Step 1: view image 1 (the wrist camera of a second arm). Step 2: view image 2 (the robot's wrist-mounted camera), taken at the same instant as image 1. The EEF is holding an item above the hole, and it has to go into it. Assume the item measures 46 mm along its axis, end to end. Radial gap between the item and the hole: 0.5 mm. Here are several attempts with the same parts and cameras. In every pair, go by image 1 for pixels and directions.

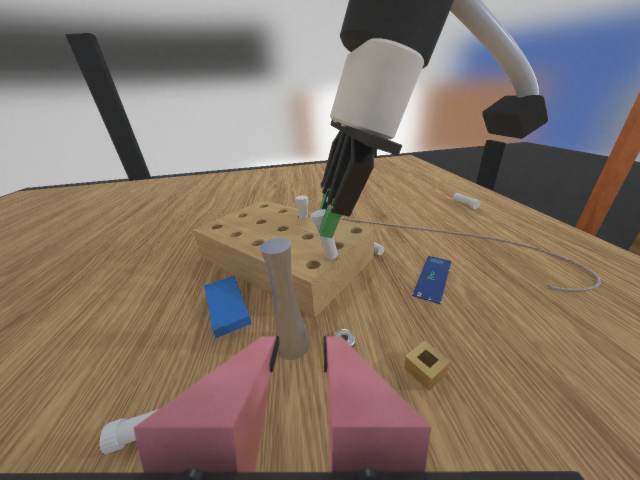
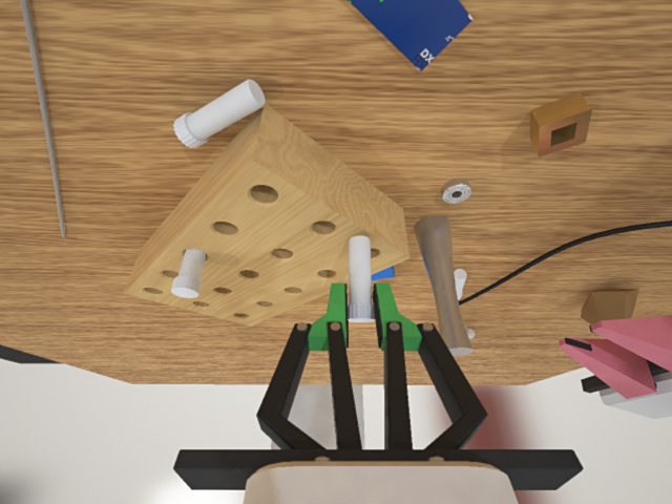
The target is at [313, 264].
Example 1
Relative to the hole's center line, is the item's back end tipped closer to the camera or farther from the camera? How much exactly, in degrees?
closer, 0.4°
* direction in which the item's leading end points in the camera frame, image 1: [0.25, 0.84, 0.48]

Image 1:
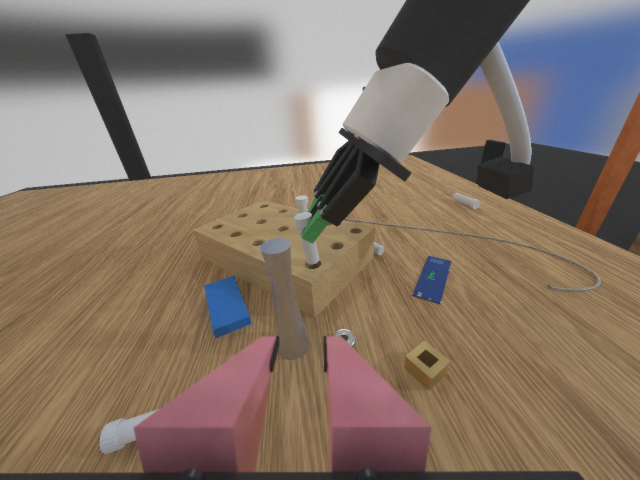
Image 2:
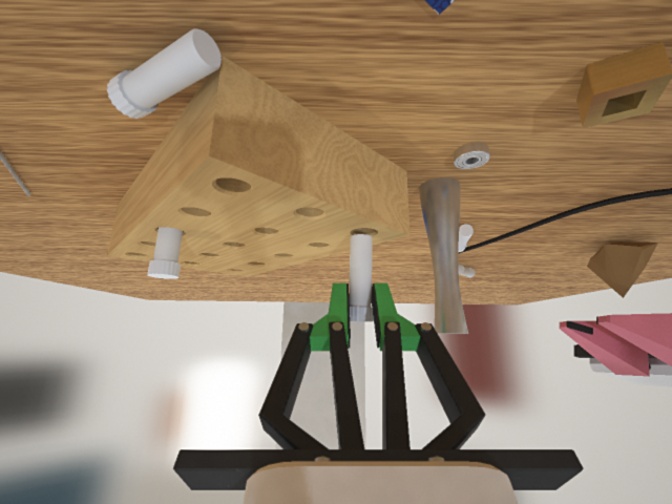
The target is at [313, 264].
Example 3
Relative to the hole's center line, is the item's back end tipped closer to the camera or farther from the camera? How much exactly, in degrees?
farther, 1.0°
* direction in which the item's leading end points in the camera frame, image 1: [0.17, 0.86, 0.47]

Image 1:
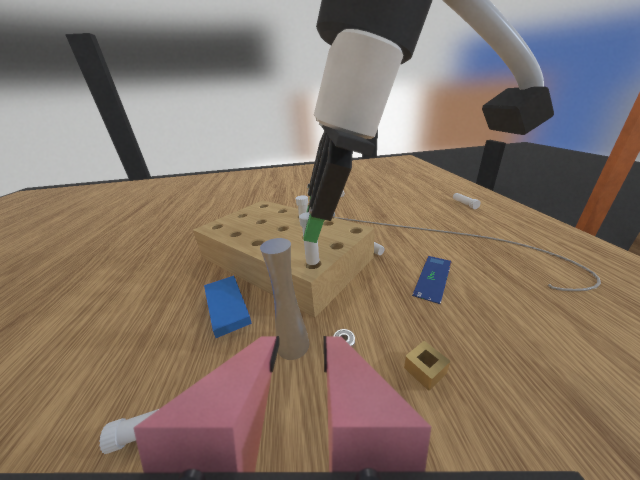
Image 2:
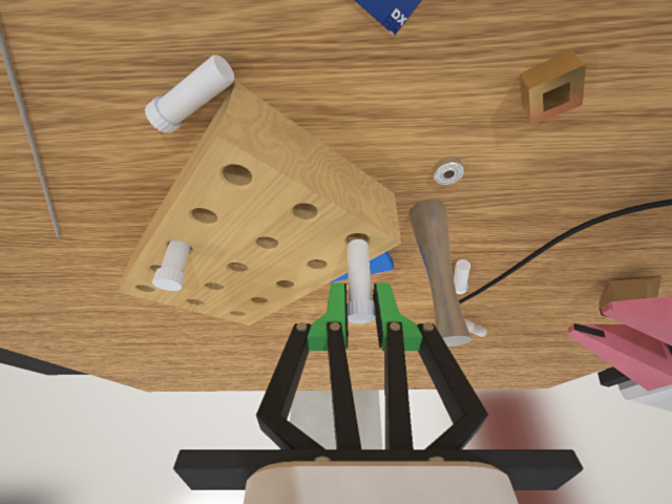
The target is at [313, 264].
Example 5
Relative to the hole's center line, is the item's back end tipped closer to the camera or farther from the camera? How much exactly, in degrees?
0.0°
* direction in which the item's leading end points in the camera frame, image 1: [0.06, 0.87, 0.49]
